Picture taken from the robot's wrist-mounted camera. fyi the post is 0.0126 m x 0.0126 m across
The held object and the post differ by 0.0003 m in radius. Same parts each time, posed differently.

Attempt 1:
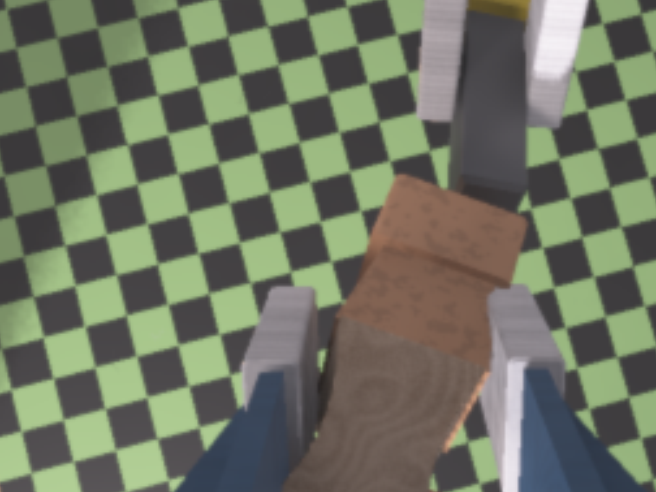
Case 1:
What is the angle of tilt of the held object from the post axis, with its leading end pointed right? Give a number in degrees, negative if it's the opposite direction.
12

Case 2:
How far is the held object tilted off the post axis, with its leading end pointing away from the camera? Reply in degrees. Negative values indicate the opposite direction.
4

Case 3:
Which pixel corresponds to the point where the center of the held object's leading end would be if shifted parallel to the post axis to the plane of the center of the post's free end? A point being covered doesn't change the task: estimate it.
(447, 205)

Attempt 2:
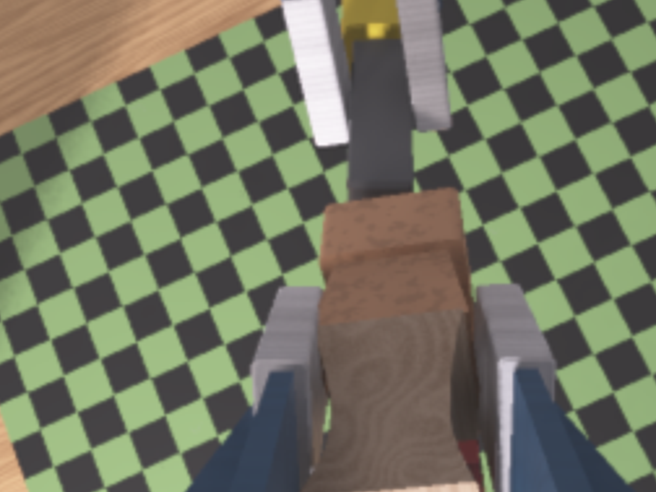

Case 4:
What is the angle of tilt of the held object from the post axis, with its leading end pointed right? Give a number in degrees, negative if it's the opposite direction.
1

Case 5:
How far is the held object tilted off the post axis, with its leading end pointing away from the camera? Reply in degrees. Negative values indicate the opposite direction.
7

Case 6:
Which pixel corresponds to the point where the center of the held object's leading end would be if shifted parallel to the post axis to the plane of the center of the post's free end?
(400, 208)

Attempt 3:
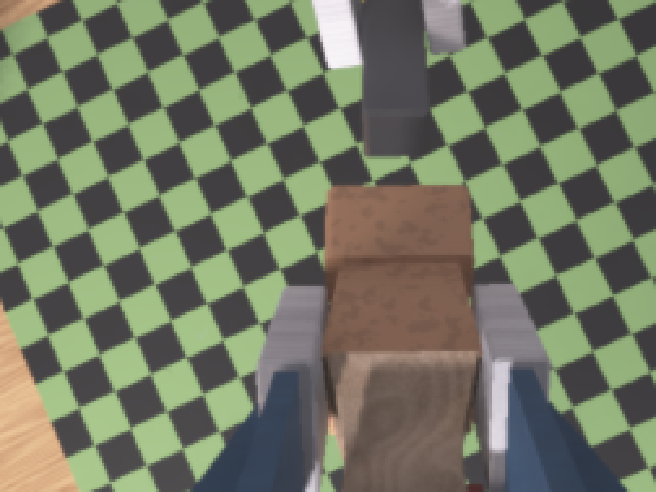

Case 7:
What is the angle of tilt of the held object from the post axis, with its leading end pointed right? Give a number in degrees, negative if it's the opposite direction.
0

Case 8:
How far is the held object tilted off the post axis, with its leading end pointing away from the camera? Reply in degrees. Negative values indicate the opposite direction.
0

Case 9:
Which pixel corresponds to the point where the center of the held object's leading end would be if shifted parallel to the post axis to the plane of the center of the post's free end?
(395, 137)

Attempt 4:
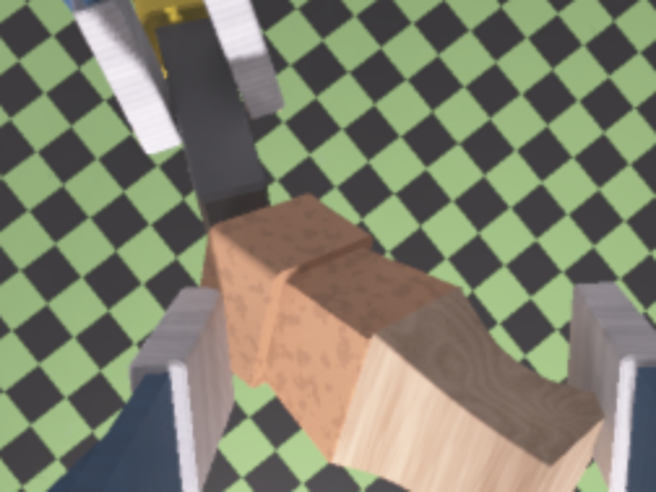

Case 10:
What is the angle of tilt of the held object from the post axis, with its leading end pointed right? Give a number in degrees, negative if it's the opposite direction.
-31

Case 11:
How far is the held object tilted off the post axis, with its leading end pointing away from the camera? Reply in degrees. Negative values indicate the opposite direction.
0

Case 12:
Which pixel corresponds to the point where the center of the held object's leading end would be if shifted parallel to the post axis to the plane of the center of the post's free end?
(237, 216)

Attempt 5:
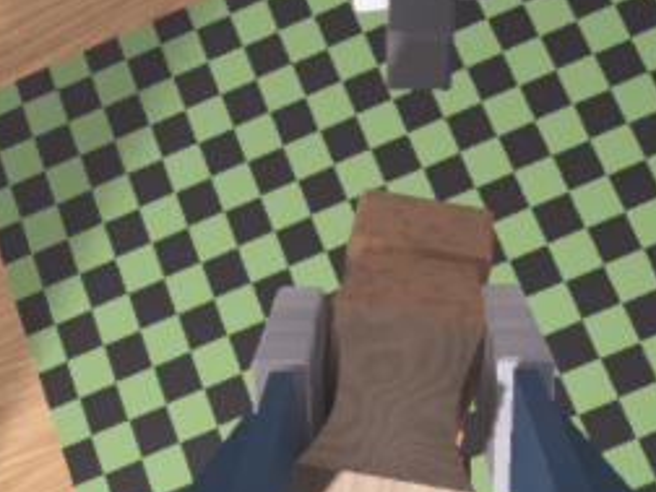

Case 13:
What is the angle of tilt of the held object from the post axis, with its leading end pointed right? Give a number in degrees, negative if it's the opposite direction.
4

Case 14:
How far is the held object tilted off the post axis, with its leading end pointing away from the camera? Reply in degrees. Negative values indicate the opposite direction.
10

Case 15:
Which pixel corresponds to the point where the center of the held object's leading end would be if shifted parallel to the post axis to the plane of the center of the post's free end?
(421, 144)

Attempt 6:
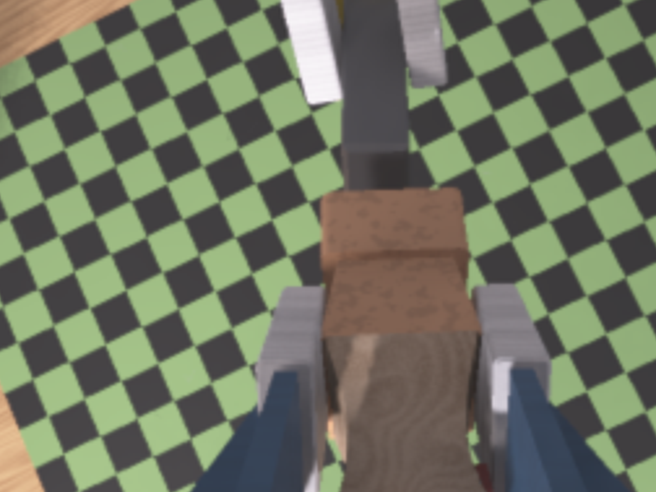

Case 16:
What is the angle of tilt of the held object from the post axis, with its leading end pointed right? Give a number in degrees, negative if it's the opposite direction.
-1

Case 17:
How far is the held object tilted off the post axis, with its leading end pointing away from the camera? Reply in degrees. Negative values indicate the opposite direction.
5

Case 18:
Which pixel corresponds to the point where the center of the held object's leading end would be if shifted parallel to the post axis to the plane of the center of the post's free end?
(390, 186)

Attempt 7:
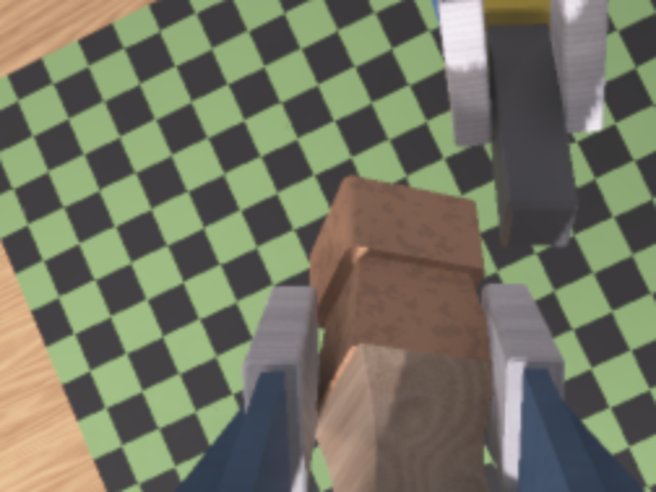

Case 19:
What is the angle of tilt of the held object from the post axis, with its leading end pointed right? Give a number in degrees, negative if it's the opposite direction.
-2

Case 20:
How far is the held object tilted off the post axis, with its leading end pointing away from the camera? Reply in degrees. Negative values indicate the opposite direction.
0

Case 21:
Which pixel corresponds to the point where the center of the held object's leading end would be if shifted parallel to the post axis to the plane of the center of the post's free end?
(390, 223)

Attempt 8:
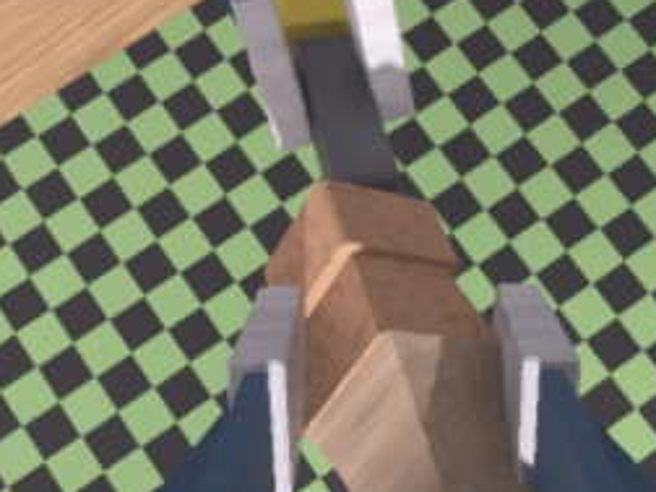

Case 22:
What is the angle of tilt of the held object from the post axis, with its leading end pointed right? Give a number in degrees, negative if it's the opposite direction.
-3

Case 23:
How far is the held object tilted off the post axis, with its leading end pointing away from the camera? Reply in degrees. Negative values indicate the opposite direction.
-5

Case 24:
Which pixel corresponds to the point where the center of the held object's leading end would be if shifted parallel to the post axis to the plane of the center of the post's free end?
(340, 208)
